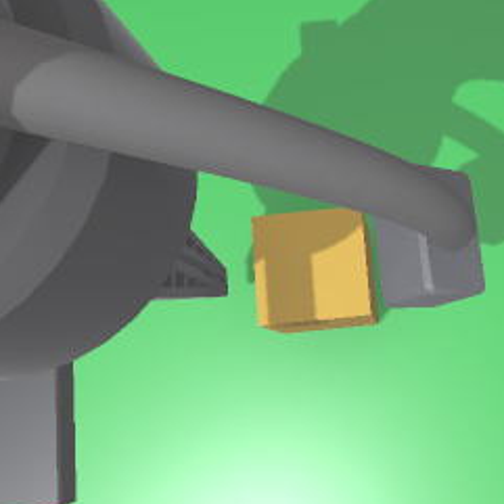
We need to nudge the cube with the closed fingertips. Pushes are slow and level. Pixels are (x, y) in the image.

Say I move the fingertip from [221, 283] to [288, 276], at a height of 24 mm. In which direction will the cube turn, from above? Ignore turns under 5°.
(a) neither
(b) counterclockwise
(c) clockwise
a
